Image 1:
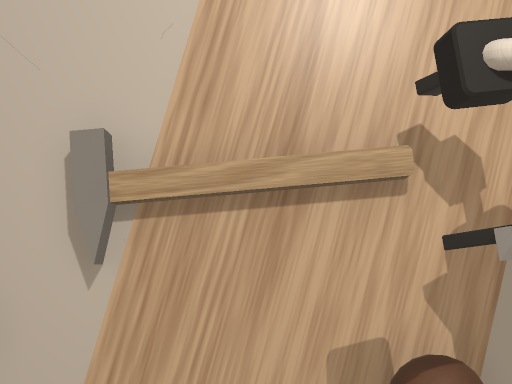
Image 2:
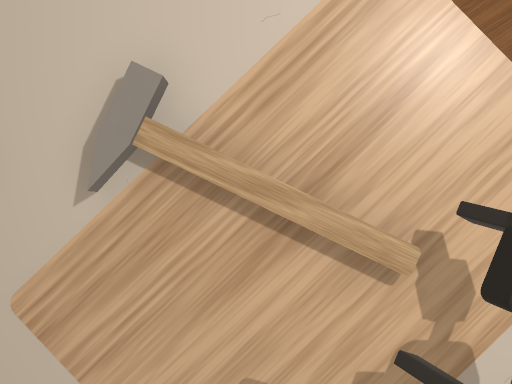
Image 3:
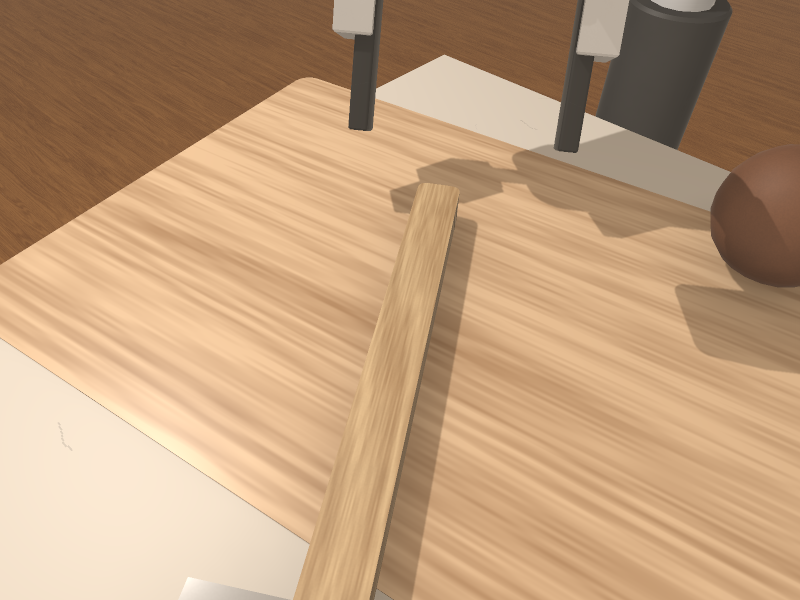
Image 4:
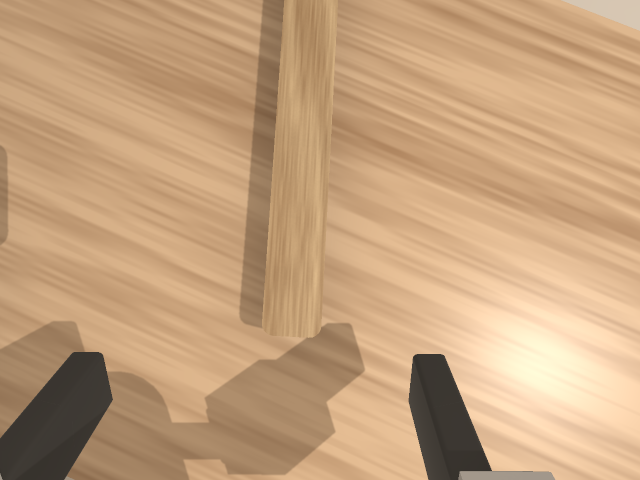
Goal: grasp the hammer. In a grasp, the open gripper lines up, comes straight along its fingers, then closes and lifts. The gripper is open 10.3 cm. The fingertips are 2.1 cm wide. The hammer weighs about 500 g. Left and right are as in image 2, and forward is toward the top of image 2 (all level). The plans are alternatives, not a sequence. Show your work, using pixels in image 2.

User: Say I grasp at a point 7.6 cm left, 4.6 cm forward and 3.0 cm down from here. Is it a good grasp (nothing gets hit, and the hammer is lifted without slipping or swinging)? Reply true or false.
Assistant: Open fingertips: (298, 281) and (349, 158)
Their height above the table: 1.2 cm
Way in: clear.
The fingers overlap it by 1.5 cm from their tips.
Width at the pads: 2.4 cm
Once gripped, the pads press on it head-on.
Weight: about 500 g
Center of mass: (147, 130)
That's more twist than the pads can resist.
Answer: false

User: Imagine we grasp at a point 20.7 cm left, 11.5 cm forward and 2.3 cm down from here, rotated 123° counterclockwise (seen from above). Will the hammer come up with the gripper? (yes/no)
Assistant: Open fingertips: (86, 141) and (219, 118)
Their height above the table: 1.9 cm
Way in: clear.
The fingers overlap it by 1.5 cm from their tips.
They meet a corner or a slope.
That's too steep for friction to hold.
Answer: no
